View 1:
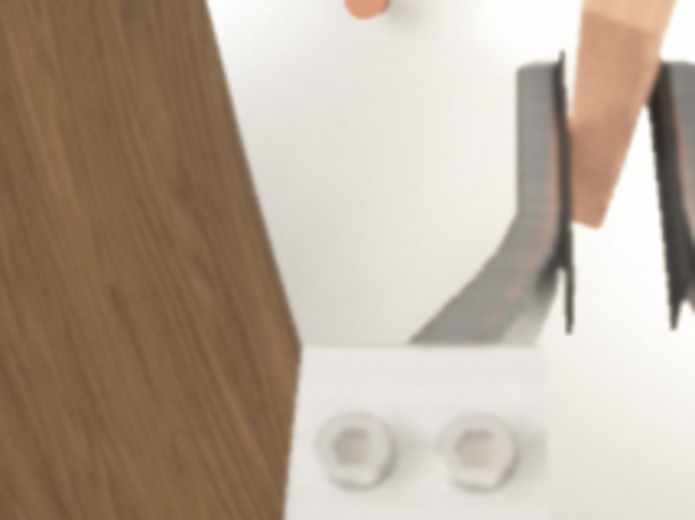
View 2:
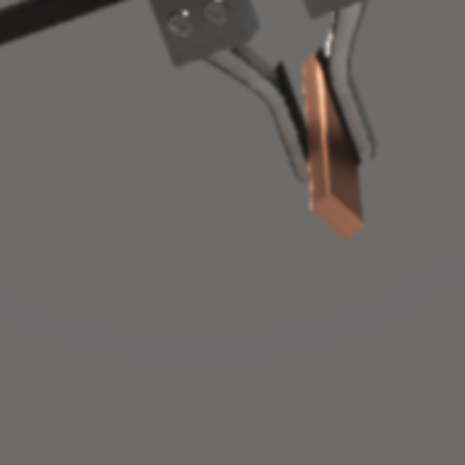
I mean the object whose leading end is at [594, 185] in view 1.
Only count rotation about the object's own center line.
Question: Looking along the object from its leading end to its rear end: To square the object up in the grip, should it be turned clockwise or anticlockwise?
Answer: clockwise
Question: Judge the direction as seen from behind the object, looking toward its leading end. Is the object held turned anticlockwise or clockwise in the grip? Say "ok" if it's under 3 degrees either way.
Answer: clockwise
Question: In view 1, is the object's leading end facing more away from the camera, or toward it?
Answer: away
